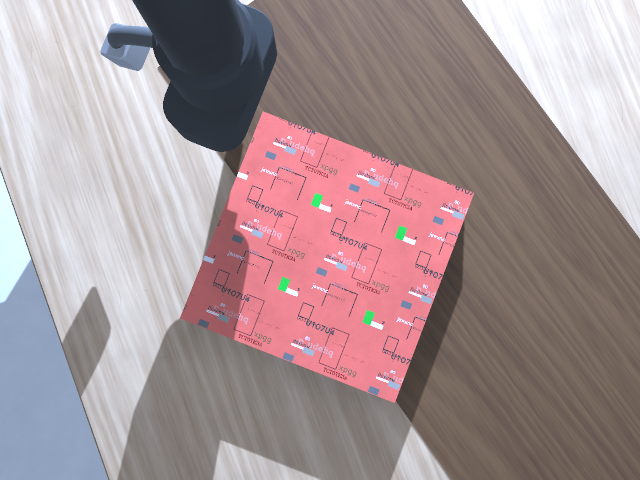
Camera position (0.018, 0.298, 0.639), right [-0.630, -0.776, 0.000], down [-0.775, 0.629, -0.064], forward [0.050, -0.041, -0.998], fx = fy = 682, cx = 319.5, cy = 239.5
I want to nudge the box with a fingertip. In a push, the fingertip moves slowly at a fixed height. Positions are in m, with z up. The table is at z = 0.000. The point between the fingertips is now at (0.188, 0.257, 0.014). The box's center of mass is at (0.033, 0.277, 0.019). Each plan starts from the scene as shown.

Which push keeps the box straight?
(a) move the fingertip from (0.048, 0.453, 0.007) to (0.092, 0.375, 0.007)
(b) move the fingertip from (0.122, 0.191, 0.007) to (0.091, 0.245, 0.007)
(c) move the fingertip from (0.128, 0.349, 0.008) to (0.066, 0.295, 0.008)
(c)

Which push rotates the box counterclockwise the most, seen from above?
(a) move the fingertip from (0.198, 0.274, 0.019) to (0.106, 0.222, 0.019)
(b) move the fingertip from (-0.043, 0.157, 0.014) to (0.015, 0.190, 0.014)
(b)

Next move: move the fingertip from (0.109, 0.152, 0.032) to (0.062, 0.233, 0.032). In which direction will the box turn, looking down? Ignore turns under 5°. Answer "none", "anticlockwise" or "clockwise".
none

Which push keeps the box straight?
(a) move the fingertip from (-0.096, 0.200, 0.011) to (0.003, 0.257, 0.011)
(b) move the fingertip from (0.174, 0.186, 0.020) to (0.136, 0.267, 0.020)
(a)

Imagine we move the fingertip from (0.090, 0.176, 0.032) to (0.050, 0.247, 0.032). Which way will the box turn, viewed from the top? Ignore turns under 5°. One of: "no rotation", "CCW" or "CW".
no rotation
